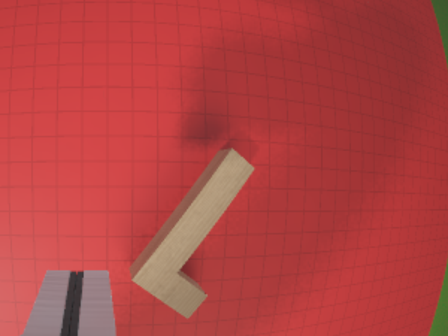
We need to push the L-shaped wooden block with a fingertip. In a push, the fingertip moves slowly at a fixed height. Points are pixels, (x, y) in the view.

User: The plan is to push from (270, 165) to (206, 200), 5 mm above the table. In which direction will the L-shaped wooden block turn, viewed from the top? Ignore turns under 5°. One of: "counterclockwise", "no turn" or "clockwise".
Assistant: counterclockwise
